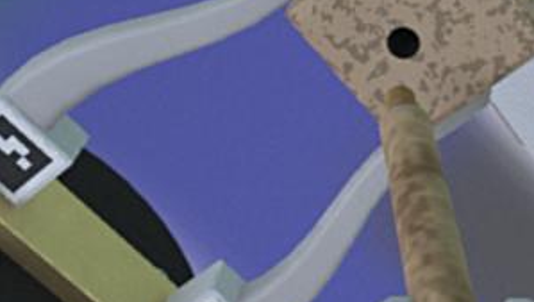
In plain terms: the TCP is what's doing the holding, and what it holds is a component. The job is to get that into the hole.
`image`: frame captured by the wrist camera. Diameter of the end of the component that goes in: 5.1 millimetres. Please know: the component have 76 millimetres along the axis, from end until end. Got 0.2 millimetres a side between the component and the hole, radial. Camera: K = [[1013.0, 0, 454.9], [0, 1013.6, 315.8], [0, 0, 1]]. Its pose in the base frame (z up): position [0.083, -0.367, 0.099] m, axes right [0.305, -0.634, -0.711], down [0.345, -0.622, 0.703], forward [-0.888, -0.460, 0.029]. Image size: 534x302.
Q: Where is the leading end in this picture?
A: [399, 98]

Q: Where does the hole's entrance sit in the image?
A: [403, 43]

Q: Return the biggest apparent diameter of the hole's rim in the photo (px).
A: 32

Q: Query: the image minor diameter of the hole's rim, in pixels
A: 30

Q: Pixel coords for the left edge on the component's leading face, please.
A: [384, 97]

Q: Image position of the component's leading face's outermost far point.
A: [397, 111]

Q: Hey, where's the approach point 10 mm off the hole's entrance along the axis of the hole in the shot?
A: [400, 67]

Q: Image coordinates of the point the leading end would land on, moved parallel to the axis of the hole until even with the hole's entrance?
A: [403, 71]

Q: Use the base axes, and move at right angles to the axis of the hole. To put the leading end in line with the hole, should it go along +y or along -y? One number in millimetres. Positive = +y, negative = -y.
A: 3.7

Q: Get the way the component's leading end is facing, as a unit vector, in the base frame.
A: [-0.92, 0.19, -0.35]

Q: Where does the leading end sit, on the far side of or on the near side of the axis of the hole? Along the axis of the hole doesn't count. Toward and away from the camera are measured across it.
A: Far side

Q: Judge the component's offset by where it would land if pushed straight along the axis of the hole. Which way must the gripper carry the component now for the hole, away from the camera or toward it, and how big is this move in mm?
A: Toward the camera, 5.0 mm.

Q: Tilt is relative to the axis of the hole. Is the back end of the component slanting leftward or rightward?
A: It slants rightward.

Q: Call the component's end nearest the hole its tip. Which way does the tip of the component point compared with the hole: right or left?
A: Left

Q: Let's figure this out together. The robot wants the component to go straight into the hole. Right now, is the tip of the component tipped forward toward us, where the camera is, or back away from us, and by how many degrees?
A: Forward toward us, 5 degrees.

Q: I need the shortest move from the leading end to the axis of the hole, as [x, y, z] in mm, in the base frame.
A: [1.4, 3.7, -3.1]
